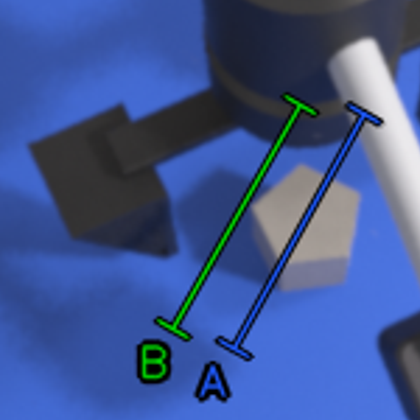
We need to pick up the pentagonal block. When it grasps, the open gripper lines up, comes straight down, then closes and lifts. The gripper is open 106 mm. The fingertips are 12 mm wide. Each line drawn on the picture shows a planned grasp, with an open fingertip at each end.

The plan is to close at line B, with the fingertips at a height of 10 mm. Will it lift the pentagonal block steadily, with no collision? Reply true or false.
false
